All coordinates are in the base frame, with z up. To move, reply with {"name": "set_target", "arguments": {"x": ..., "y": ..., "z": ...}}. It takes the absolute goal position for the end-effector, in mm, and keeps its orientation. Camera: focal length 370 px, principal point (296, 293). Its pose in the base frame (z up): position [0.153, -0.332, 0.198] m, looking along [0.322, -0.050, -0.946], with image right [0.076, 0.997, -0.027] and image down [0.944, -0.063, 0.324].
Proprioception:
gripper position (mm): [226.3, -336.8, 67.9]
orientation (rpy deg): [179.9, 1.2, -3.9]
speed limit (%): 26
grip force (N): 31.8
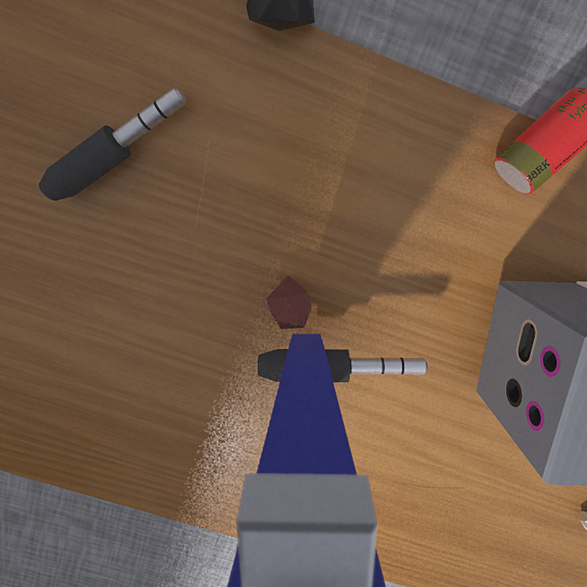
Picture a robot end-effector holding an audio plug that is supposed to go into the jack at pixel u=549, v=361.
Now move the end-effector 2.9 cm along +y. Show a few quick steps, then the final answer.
Now at [226.3, -336.8, 67.9]
Move by [0.0, 29.0, 0.0]
x: 226.3 + 0.0 = 226.3
y: -336.8 + 29.0 = -307.8
z: 67.9 + 0.0 = 67.9
=> {"name": "set_target", "arguments": {"x": 226.3, "y": -307.8, "z": 67.9}}
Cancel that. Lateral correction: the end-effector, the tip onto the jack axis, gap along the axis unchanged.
{"name": "set_target", "arguments": {"x": 210.9, "y": -335.3, "z": 89.6}}
